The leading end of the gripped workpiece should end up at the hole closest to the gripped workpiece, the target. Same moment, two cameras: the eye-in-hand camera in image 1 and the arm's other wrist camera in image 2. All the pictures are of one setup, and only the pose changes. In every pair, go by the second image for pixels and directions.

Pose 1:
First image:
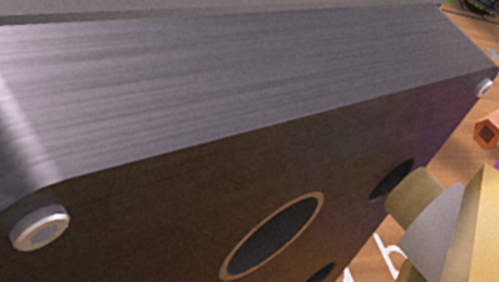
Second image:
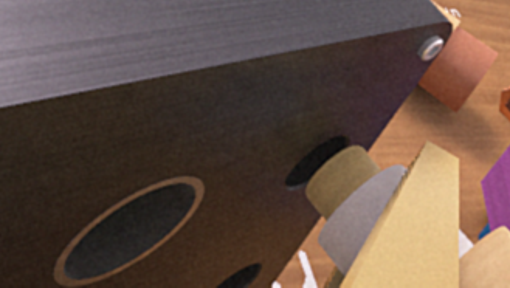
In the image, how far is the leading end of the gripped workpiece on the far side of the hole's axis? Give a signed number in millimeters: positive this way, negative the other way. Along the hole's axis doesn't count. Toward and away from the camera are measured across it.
1.2
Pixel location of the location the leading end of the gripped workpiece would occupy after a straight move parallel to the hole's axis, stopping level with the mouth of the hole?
x=325, y=159

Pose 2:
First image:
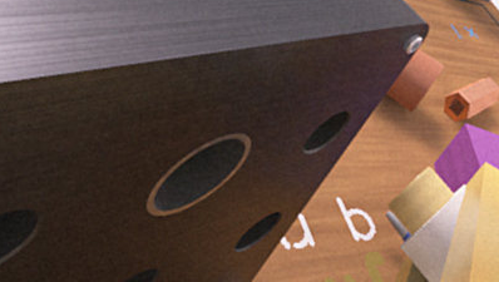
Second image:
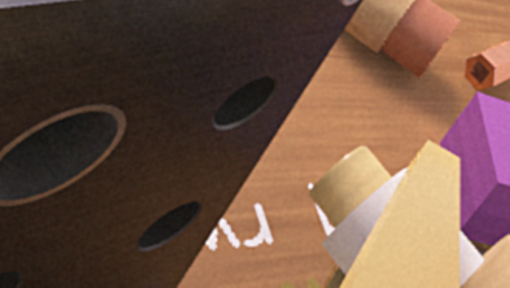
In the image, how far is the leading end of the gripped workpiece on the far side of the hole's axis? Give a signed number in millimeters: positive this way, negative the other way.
-3.9
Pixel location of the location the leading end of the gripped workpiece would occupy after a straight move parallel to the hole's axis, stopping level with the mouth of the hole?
x=264, y=77

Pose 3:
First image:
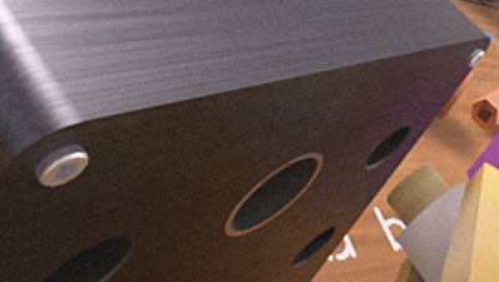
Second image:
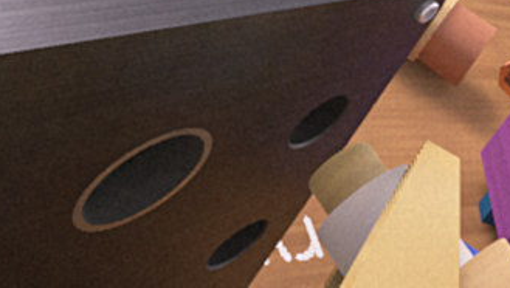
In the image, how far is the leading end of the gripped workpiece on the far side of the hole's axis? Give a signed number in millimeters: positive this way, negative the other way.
-2.2
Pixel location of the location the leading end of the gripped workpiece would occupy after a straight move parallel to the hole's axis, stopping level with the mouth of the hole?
x=307, y=125
